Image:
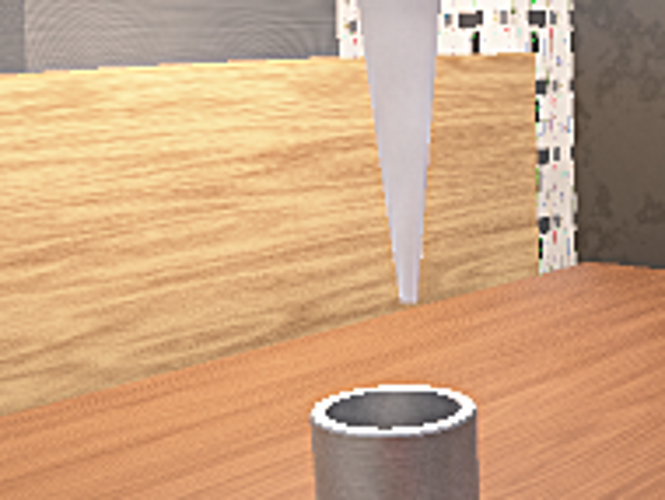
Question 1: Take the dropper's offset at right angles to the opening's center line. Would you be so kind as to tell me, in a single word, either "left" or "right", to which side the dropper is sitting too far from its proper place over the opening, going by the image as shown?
right
